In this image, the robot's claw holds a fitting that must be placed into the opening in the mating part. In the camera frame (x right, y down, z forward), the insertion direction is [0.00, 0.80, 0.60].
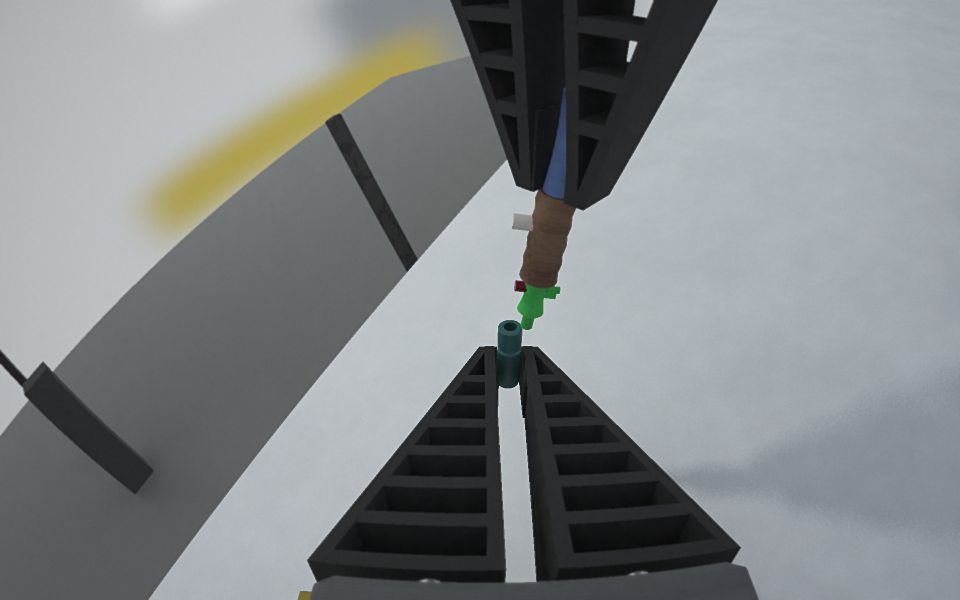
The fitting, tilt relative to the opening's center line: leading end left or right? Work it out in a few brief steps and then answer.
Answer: Leading end at (526, 326)
50 mm back along its center line: (563, 169)
If it were straight, that would be at (536, 165)
The difference has a component of 27.1 px right
At about 4.14 px/mm, that's 27.1 / 4.14 = 6.5 mm
Its back end leans asin(6.5 / 50) = 7° that way, so its leading end points left
Answer: left

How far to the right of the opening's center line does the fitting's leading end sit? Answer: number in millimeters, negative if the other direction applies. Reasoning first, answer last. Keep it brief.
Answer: Leading end at (526, 326), opening at (510, 326)
Gap along the axis ≈ 0.8 mm
Pushed straight in, it lands at (526, 328)
Its miss has a component of 15.8 px right
Scale that way ≈ 3.39 px/mm
Offset = 15.8 / 3.39 = 4.7 mm
Answer: 4.7

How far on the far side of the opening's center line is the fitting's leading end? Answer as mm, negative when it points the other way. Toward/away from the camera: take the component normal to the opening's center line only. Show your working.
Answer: Leading end at (526, 326), opening at (510, 326)
Gap along the axis ≈ 0.8 mm
Pushed straight in, it lands at (526, 328)
Its miss has a component of 0.6 px to the near side
Scale that way ≈ 2.17 px/mm
Offset = 0.6 / 2.17 = 0.3 mm
Answer: -0.3
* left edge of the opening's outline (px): (503, 326)
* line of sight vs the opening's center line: 50 degrees
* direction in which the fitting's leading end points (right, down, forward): [-0.13, 0.78, 0.61]
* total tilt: 8 degrees
